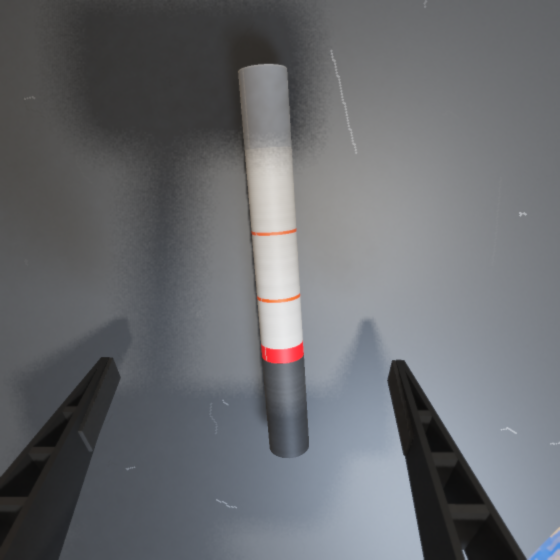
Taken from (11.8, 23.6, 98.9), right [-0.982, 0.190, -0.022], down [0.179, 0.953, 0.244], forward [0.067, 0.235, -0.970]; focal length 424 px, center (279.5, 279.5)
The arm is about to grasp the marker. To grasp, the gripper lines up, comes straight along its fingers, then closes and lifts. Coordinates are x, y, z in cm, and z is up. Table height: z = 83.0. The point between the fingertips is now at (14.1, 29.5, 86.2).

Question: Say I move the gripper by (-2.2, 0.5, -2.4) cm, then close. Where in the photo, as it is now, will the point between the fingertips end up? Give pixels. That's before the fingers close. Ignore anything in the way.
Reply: (317, 343)

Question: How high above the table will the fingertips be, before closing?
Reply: 0.8 cm

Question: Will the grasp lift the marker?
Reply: Yes
